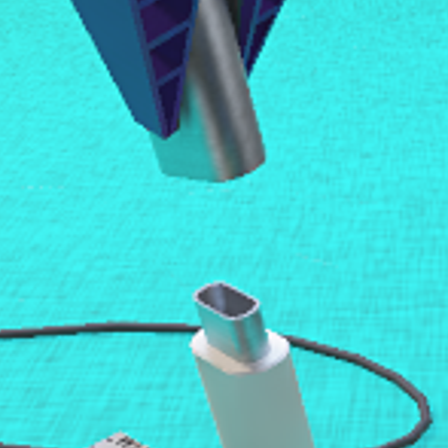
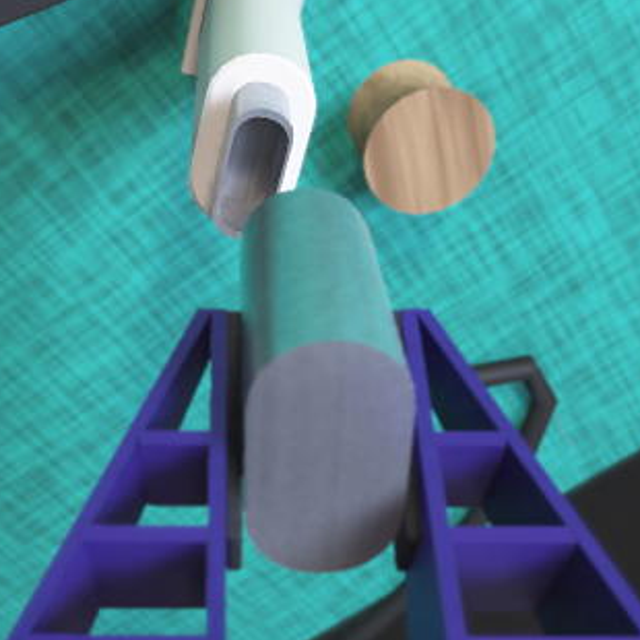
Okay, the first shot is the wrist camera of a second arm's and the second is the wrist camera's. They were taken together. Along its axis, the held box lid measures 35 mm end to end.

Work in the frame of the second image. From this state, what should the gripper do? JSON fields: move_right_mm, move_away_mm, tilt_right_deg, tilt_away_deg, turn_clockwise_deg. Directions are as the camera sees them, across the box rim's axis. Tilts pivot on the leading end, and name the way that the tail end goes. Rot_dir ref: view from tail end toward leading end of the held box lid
{"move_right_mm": -5.2, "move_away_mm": -2.2, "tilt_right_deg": -1, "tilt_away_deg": 2, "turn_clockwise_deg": 13}

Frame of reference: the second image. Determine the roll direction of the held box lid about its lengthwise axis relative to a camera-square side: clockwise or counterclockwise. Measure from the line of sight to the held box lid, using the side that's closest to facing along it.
Clockwise

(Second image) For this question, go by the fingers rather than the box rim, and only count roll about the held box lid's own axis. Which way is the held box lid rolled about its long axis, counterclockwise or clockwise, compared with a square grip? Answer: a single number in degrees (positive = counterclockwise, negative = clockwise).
0
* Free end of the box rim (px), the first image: [225, 300]
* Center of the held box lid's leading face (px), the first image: [213, 163]
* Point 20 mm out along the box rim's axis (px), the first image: [202, 217]
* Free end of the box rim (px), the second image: [252, 176]
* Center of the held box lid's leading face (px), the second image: [302, 291]
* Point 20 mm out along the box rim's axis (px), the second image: [254, 240]
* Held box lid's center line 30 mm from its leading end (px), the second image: [322, 435]
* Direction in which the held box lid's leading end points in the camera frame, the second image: [0.00, -0.54, 0.84]
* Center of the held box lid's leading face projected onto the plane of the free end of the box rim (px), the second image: [290, 188]
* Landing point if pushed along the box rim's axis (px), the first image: [247, 289]

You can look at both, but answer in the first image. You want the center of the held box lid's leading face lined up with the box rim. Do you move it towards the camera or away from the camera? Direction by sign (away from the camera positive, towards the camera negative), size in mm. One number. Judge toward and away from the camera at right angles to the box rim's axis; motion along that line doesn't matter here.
-2.1

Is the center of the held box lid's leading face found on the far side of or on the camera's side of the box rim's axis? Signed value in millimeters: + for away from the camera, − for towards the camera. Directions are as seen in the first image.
+2.1

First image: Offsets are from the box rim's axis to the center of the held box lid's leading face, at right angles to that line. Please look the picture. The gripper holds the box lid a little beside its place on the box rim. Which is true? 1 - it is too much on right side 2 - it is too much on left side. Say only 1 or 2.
1

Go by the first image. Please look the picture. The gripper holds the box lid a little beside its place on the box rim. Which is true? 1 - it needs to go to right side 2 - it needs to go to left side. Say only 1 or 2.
2
